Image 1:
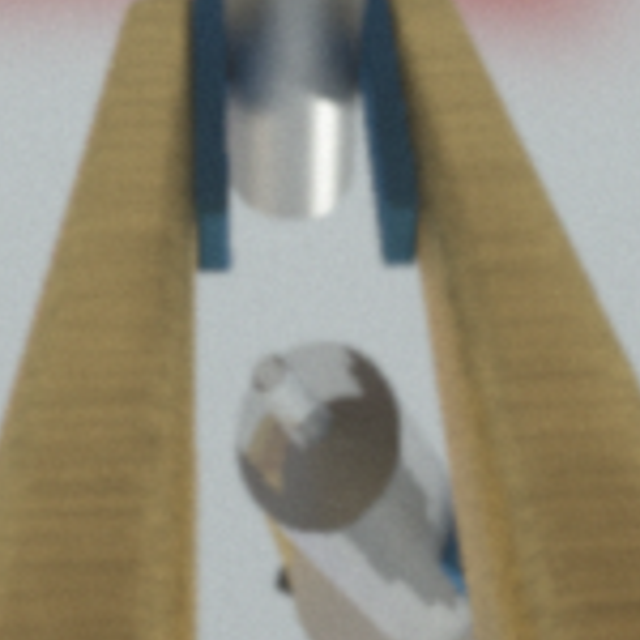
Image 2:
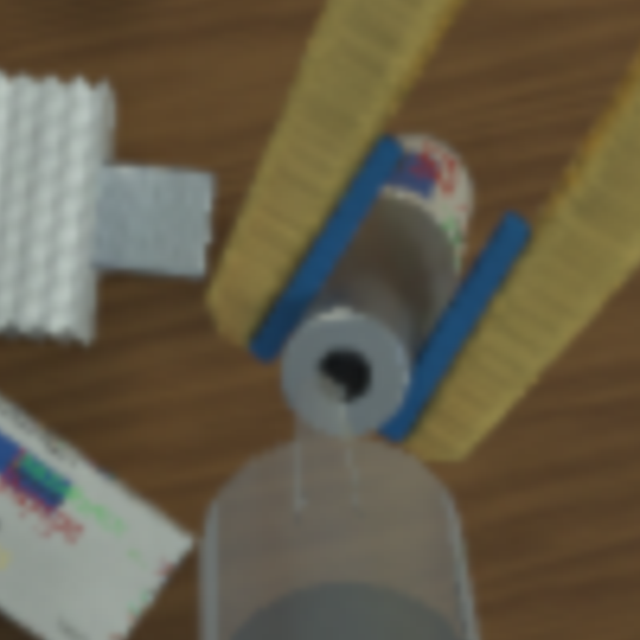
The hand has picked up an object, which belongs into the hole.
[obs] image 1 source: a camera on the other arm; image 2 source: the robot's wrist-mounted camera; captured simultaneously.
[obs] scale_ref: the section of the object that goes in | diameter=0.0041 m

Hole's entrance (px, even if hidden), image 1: (290, 167)
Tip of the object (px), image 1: (268, 373)
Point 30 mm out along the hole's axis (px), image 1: (286, 377)
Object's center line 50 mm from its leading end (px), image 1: (387, 519)
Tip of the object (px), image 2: (319, 394)
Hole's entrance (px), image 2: (343, 375)
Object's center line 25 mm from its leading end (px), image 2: (337, 609)
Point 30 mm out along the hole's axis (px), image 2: (310, 467)
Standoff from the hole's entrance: 24 mm
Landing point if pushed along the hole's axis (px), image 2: (345, 330)
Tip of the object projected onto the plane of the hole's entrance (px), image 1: (270, 202)
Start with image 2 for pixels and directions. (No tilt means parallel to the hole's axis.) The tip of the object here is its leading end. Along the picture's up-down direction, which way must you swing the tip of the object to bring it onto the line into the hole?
Downward
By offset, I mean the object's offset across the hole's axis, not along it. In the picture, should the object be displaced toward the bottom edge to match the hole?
Yes
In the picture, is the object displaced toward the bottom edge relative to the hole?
No
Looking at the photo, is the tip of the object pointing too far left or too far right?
It's pointing too far left.
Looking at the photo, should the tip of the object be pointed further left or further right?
It should be pointed further right.
